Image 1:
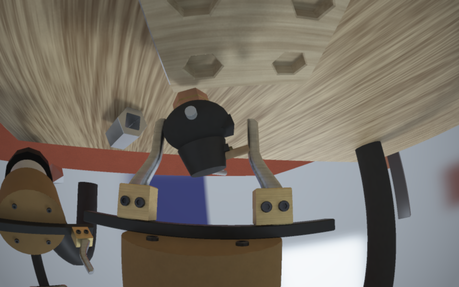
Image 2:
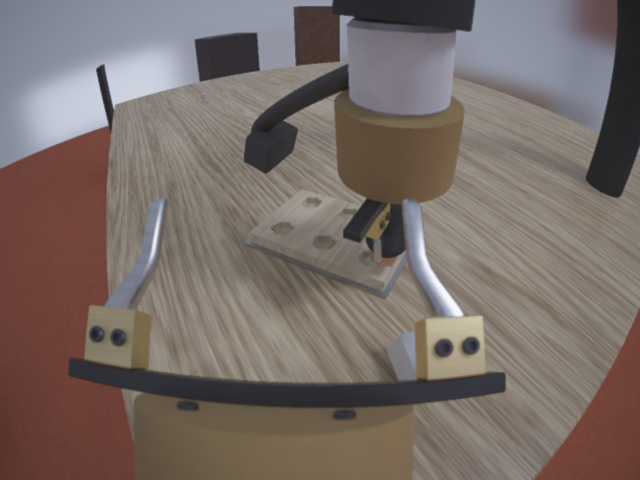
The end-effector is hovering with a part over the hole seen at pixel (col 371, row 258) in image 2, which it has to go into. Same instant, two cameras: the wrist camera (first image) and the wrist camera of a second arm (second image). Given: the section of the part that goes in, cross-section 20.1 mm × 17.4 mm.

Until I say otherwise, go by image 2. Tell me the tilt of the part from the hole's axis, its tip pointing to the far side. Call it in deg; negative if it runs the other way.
-10
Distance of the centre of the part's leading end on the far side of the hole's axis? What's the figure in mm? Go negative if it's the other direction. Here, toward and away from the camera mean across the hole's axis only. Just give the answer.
-13
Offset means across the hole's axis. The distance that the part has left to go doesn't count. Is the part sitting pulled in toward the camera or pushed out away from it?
Pulled in toward the camera, 13 mm.
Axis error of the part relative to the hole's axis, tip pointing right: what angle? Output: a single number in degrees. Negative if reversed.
-4
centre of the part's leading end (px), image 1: [189, 98]
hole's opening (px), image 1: [202, 67]
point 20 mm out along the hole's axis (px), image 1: [204, 98]
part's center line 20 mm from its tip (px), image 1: [197, 129]
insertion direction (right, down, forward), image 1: [-0.10, -0.94, 0.33]
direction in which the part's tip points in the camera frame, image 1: [-0.29, -0.90, 0.31]
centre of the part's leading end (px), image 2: [383, 260]
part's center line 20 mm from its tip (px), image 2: [388, 236]
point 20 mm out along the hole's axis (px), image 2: [373, 237]
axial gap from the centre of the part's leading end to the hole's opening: 10 mm
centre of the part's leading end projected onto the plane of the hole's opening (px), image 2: [381, 270]
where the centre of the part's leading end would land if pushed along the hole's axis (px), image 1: [189, 83]
